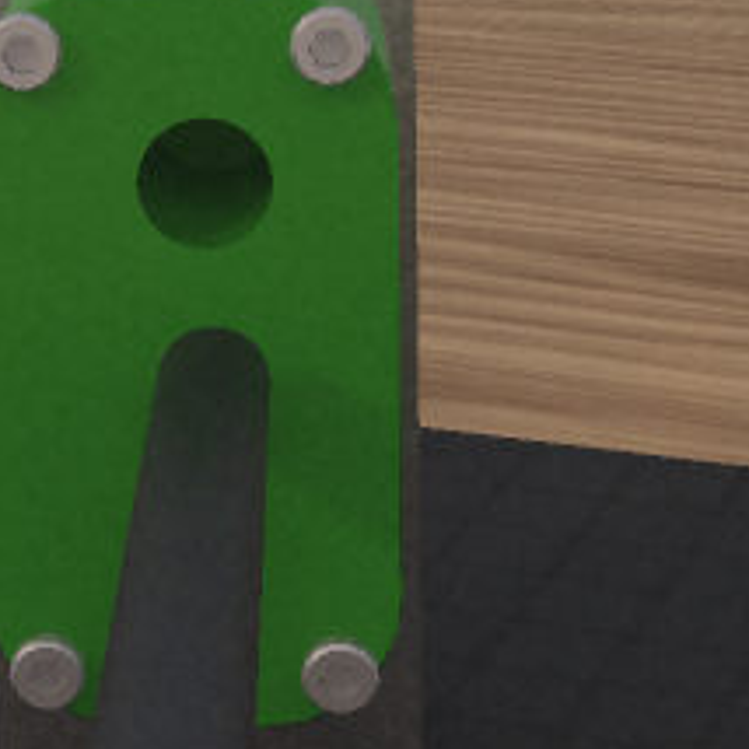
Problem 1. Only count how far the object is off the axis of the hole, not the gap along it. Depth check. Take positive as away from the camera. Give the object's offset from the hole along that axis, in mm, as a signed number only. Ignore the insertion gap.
+16

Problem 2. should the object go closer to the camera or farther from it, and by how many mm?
closer to the camera, 16 mm

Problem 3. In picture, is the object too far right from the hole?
Yes

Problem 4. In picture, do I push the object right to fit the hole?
No

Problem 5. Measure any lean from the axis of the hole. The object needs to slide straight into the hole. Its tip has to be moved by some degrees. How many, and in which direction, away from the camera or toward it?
3 degrees, toward the camera.

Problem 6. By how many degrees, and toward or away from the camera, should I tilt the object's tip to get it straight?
3 degrees, toward the camera.

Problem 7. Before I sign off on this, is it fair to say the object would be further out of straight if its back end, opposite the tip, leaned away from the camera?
No
